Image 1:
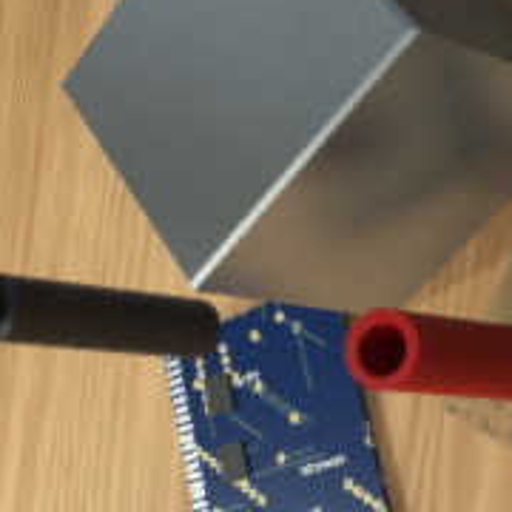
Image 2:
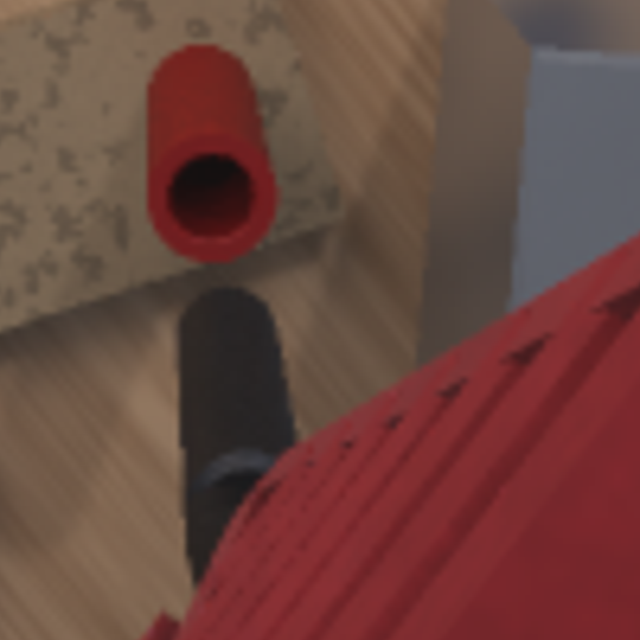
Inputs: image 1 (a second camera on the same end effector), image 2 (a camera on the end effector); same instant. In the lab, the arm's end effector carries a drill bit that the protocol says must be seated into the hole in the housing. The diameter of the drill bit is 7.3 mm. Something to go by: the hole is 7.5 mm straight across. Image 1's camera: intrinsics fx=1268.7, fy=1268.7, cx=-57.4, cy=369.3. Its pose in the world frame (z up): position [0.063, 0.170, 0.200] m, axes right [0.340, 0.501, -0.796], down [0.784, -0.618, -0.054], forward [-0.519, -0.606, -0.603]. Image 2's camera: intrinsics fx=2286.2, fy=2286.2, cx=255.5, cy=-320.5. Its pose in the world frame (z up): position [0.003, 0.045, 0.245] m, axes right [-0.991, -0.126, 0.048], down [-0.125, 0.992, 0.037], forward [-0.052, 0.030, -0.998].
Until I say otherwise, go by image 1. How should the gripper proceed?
It's lined up and straight, so guide it straight in.
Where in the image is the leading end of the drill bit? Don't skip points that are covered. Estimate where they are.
(201, 329)
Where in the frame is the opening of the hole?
(380, 349)
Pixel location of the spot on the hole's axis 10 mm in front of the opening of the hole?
(336, 344)
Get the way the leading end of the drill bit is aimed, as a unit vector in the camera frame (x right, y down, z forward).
[0.80, 0.05, 0.60]
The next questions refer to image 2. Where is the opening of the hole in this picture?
(212, 198)
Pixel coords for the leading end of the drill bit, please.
(226, 333)
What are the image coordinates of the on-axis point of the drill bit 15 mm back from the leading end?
(235, 407)
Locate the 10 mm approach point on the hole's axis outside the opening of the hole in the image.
(215, 229)
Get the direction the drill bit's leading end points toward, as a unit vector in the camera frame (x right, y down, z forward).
[-0.05, -0.04, 1.00]
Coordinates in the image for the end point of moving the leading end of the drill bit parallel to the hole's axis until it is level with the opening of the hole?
(211, 198)
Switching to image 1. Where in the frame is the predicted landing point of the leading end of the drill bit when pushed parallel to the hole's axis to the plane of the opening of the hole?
(381, 349)
